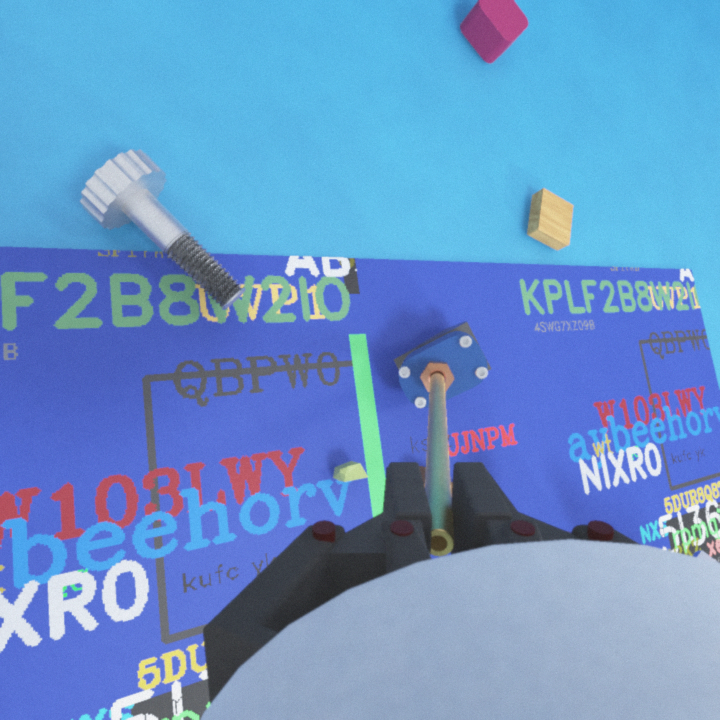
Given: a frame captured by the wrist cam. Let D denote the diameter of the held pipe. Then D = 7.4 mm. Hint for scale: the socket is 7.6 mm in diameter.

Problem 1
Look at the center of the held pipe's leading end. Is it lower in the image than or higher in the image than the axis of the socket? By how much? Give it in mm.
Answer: 0.0 mm

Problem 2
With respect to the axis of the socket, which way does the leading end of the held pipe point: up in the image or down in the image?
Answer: up

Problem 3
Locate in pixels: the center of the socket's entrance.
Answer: (437, 378)

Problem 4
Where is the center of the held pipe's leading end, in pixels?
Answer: (437, 380)

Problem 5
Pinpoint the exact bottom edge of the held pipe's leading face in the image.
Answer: (437, 387)

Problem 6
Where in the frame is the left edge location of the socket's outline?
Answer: (429, 377)

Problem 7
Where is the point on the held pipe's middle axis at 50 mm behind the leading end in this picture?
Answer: (437, 414)

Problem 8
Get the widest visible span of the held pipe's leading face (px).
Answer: 15 px

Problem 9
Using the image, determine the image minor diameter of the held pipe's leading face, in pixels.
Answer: 14 px

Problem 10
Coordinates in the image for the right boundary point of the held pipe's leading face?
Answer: (444, 380)

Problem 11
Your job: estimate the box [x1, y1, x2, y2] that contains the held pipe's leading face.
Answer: [429, 373, 444, 387]

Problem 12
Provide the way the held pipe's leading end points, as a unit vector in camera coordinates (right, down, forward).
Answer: [0.16, -0.24, 0.96]

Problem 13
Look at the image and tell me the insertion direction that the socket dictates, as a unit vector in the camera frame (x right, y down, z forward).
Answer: [0.16, -0.14, 0.98]

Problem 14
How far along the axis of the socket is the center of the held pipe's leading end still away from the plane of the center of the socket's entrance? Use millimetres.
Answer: Unclear from nearly end-on: roughly 0 to 23 mm. A look from the side would help.

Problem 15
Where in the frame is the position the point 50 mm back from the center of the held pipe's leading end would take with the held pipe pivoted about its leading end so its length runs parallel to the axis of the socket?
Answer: (437, 402)

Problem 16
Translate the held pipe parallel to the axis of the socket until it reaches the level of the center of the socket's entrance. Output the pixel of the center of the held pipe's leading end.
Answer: (437, 378)

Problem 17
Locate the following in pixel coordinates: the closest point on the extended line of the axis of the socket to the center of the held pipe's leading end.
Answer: (437, 380)
